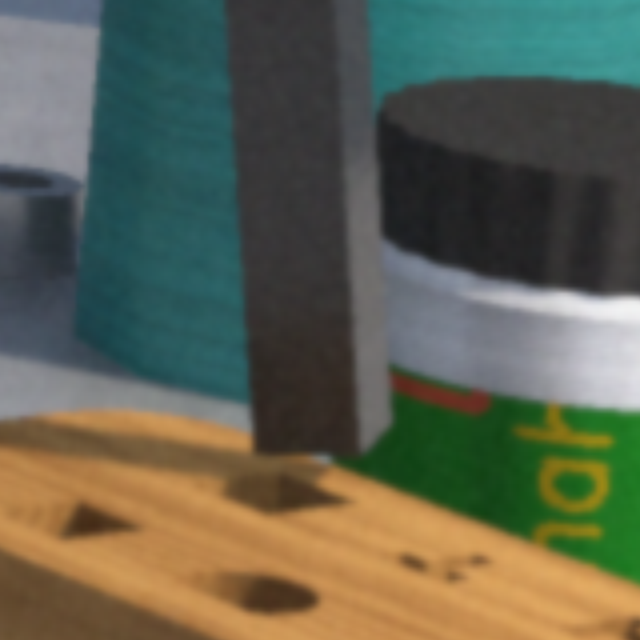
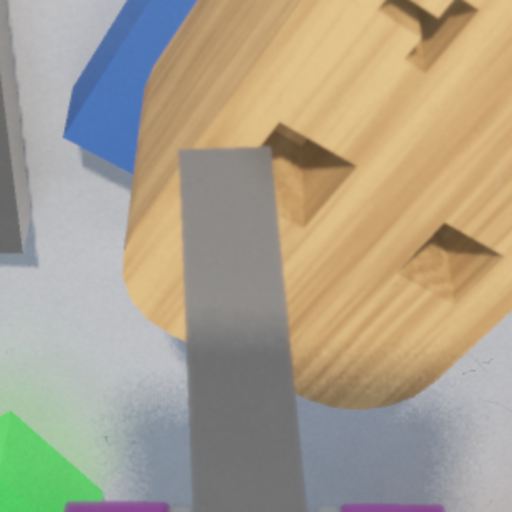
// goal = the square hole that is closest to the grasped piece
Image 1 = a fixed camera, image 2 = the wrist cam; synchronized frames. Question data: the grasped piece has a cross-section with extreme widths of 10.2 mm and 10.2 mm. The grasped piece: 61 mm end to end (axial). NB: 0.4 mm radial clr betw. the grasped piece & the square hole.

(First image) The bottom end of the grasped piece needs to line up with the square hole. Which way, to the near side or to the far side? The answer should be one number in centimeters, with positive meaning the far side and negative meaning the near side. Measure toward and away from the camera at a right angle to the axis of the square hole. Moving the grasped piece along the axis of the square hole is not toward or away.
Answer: -0.70
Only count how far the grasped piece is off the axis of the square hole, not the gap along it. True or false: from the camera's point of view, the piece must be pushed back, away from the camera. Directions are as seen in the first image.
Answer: False
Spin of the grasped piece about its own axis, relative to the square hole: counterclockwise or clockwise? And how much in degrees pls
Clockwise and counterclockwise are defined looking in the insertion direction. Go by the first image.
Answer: Counterclockwise, 33°
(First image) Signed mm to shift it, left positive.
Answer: 4.0 mm
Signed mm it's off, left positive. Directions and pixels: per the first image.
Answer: -4.0 mm
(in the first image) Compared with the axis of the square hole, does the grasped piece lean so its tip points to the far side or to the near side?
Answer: Far side
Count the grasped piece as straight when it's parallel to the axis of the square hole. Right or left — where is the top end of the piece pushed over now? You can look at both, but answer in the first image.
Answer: It is pushed over to the left.
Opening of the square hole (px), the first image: (273, 493)
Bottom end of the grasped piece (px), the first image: (322, 440)
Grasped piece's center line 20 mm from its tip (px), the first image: (310, 227)
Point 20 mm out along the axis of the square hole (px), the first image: (294, 278)
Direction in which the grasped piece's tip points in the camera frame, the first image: [0.05, 0.93, 0.37]
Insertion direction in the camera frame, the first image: [-0.10, 0.94, 0.34]
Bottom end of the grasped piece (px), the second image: (225, 180)
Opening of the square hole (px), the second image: (292, 177)
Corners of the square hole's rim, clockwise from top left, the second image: (279, 121), (357, 166), (303, 229), (227, 188)
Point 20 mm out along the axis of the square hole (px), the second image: (293, 289)
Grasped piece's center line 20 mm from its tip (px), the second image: (234, 314)
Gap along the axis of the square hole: 0.35 cm
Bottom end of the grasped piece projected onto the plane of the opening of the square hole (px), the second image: (225, 161)
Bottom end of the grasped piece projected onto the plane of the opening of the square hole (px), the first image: (319, 478)
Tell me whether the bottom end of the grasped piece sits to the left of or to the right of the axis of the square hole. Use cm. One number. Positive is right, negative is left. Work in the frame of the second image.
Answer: -0.77
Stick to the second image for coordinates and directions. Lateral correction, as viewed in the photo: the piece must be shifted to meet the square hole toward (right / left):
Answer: Right
